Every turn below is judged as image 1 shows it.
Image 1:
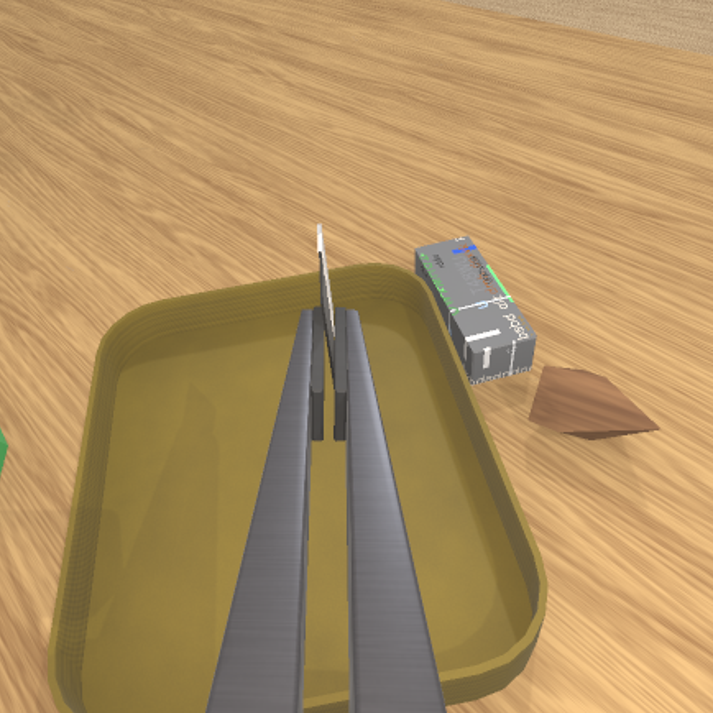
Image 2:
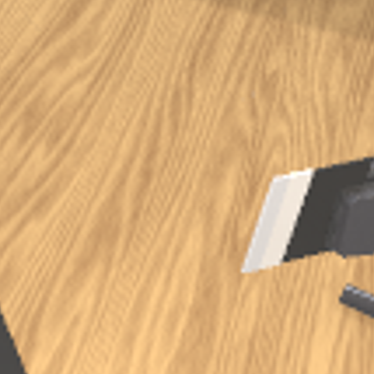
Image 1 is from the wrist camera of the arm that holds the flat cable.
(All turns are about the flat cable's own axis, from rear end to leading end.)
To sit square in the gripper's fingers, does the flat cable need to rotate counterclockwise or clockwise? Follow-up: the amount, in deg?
6 deg clockwise
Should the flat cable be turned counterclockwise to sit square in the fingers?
no
